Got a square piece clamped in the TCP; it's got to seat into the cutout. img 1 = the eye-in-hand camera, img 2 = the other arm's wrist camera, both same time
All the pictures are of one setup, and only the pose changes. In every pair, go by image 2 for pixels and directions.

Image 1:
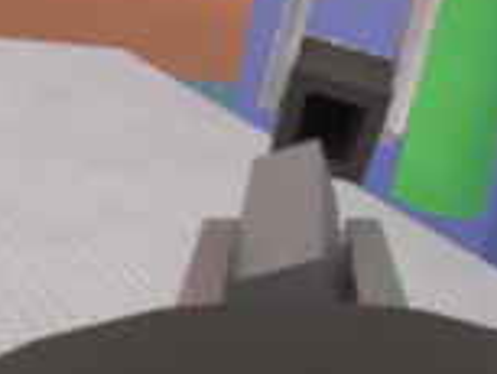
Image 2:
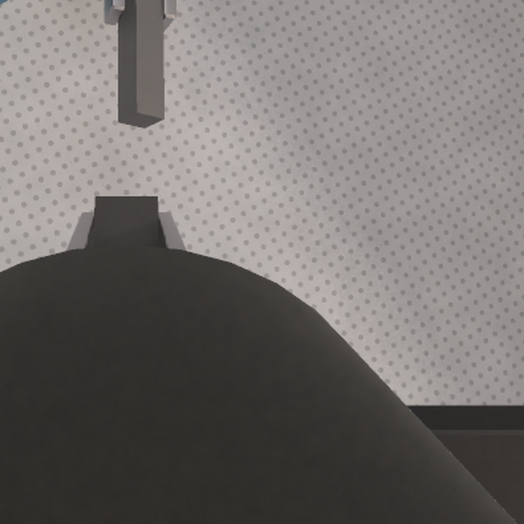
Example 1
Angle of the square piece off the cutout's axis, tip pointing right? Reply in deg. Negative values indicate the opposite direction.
0
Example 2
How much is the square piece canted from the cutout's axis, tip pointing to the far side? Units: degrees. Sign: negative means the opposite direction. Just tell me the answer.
+7
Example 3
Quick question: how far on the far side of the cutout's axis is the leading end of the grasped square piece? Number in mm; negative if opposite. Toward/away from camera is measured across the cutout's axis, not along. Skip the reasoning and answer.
+0.8
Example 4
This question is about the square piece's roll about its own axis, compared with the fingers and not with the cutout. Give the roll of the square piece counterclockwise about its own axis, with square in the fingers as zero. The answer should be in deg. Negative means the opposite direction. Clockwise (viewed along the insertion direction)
+17
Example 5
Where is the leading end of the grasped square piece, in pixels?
(141, 120)
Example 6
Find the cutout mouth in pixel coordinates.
(126, 204)

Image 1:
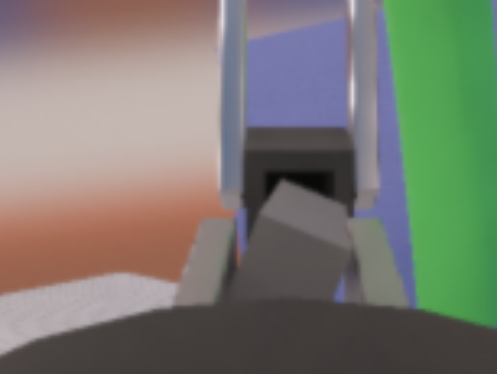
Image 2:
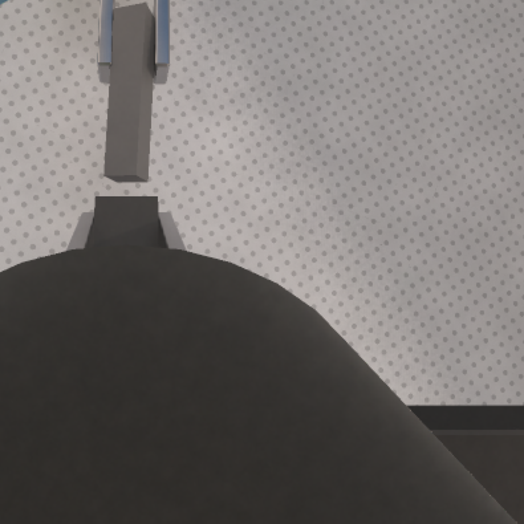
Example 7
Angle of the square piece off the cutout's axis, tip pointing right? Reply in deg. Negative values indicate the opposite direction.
-3
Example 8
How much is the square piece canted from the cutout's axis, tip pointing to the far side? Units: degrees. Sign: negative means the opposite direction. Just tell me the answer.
+8
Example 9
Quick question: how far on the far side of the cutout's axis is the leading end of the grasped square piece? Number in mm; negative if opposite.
+2.0
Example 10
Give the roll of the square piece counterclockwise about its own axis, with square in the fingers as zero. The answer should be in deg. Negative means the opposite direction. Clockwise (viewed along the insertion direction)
-22
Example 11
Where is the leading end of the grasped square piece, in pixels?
(126, 179)
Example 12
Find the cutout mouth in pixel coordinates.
(126, 204)

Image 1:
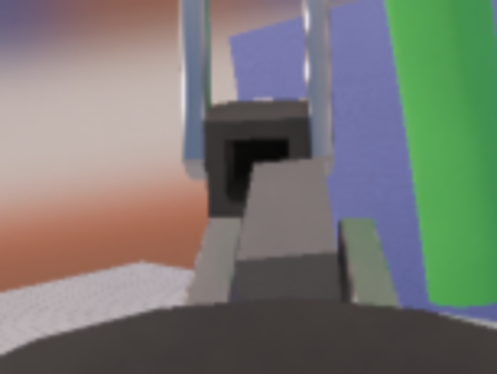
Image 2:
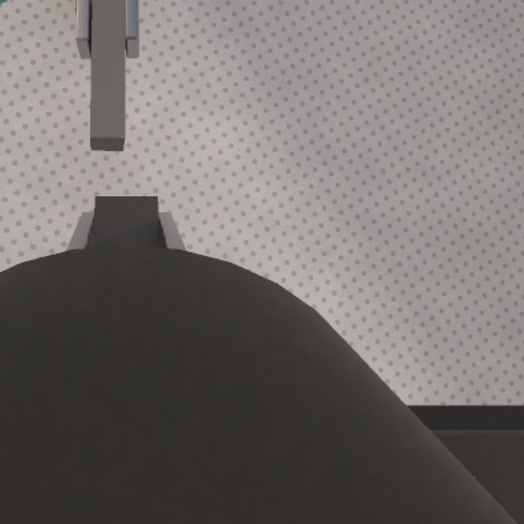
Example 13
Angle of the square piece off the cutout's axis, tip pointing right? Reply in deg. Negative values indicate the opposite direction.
0
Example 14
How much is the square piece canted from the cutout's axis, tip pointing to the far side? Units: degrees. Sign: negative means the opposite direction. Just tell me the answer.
0
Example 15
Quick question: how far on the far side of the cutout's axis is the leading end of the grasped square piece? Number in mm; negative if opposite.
+0.3
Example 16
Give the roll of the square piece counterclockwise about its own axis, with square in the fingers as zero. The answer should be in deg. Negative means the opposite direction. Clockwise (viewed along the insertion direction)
+6
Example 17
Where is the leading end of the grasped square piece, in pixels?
(107, 144)
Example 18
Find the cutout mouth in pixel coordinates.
(126, 204)

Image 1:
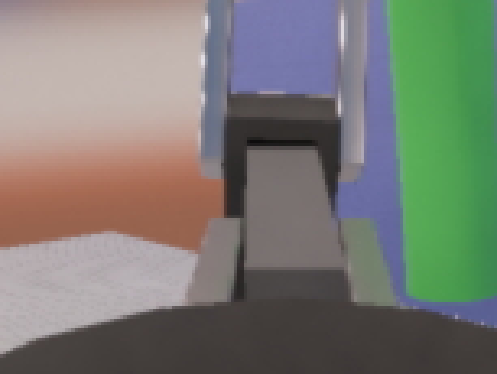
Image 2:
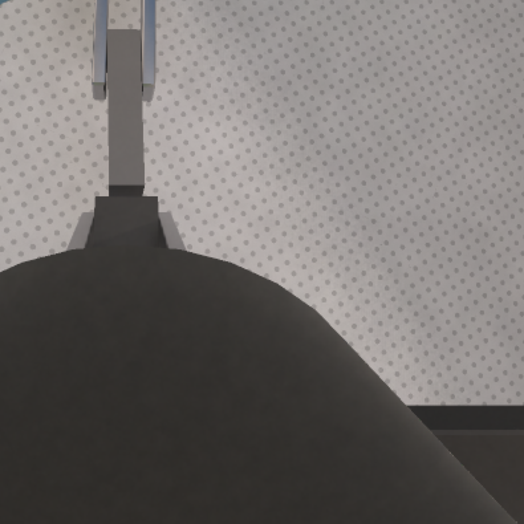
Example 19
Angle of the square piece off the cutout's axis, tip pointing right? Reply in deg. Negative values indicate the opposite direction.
+1
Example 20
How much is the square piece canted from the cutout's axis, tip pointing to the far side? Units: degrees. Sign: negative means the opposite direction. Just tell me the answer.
-2
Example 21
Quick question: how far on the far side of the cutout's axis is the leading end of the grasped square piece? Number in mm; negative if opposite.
+0.2
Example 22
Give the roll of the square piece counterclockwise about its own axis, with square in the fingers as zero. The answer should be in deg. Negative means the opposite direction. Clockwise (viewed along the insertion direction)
0
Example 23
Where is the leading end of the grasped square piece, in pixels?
(126, 191)
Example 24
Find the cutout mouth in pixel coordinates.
(126, 204)
